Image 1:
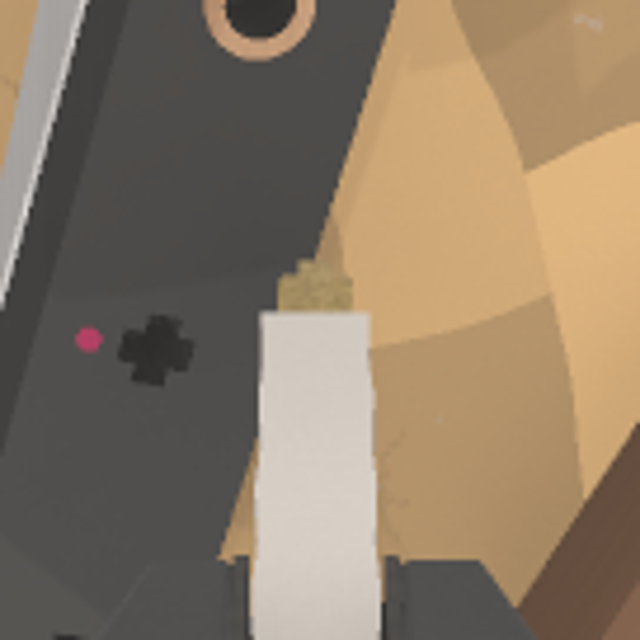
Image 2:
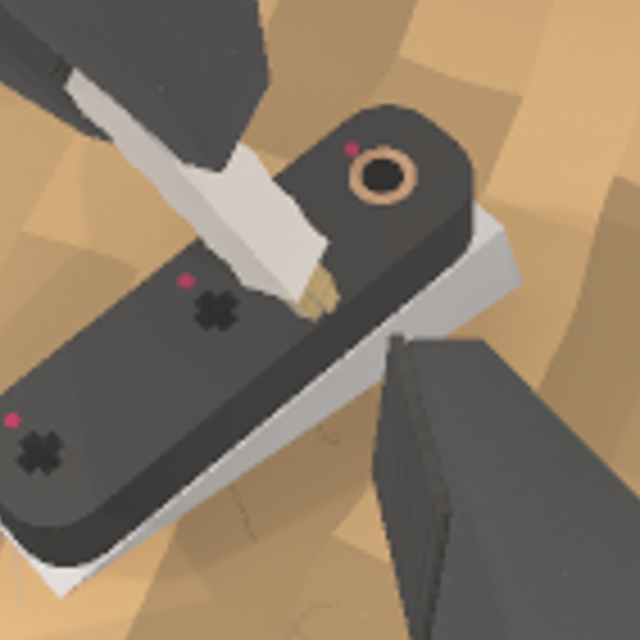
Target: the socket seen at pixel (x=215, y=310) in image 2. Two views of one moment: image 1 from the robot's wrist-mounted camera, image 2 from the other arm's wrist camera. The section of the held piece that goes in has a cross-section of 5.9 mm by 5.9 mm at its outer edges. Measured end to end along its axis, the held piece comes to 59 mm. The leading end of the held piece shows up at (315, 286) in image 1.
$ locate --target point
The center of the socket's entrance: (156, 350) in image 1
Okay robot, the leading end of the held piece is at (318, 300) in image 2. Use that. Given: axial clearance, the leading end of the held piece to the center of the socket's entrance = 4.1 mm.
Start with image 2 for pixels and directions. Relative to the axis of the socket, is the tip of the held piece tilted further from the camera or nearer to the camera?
Nearer
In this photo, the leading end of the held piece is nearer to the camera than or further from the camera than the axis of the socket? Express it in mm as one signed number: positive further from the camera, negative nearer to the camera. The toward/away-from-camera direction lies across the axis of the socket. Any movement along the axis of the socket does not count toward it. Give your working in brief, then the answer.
Image 2: tip at (318, 300), socket at (215, 310)
Image 1: tip at (315, 286), socket at (156, 350)
Let g be the gap along the axis, d the offset away from image 2's camera, and s the offset to the right in image 2
s ≈ 13.4 mm
In image 2 it looks -1.4 mm out along the axis: 0.49 g + 0.87 d - 0.04 s = -1.4
In image 1 it looks 1.7 mm out along the axis: 0.44 g - 0.87 d - 0.22 s = 1.7
Solving: g = 4.1 mm, d = -3.3 mm
=> -3.3
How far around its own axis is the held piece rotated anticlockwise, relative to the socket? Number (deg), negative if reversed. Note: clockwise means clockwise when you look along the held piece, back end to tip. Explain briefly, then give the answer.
Across its tip, its midline runs from (310, 317) to (327, 284)
Matched to the socket, that would run from (305, 315) to (331, 286)
So it's rolled about 19° anticlockwise
=> 19
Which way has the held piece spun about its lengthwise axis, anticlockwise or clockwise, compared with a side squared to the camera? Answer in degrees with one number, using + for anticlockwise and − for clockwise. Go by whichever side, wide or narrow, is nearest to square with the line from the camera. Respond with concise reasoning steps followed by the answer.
Across its tip, its midline runs from (310, 317) to (327, 284)
Square to the camera, that would run from (304, 313) to (333, 288)
So it's rolled about 26° anticlockwise
=> 26
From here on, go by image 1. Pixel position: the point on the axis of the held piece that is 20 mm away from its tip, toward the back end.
(316, 433)
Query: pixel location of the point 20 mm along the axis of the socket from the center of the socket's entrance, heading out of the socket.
(214, 456)
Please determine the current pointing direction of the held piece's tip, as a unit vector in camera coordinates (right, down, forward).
[-0.01, -0.53, 0.85]
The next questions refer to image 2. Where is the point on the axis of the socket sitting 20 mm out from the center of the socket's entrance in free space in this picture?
(199, 233)
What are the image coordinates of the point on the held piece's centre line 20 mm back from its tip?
(255, 229)
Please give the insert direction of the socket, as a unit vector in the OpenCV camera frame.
[0.19, 0.58, 0.80]
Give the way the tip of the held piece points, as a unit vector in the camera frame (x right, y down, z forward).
[0.50, 0.52, 0.70]
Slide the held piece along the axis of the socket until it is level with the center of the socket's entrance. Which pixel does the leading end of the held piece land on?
(320, 316)
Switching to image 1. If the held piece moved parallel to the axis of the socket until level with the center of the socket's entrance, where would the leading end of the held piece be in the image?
(302, 268)
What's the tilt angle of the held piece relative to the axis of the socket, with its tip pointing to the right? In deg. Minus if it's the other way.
16
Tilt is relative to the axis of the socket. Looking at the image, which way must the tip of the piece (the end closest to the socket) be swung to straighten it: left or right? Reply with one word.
left
